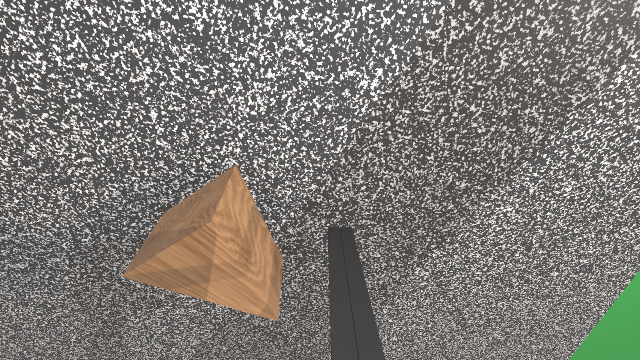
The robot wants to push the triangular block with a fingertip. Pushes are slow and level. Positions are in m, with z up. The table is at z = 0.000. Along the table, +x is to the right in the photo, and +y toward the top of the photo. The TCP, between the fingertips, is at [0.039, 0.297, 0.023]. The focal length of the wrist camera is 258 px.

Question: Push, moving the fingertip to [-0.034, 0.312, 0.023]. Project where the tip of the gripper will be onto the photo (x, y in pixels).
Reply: [133, 207]

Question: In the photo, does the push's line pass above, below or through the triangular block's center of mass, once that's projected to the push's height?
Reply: Above it

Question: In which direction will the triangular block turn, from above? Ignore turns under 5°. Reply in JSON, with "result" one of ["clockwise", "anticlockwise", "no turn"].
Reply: {"result": "anticlockwise"}
